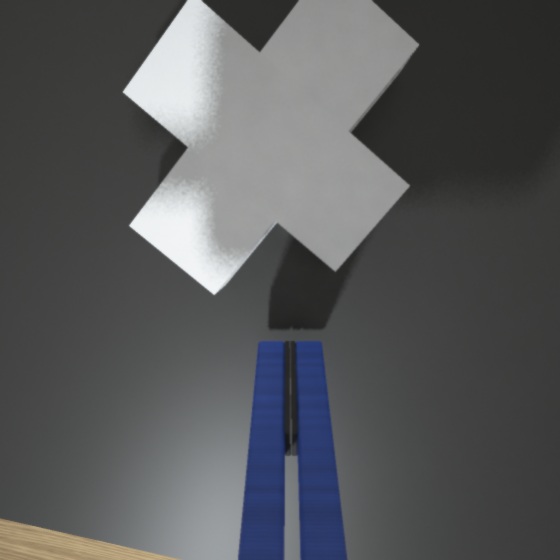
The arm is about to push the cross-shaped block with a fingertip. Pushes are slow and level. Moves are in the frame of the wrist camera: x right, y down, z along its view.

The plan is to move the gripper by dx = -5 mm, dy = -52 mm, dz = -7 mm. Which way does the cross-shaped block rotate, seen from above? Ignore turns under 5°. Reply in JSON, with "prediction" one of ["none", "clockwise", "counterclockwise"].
{"prediction": "none"}

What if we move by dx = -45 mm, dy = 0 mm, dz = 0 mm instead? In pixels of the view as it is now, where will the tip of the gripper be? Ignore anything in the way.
[144, 352]
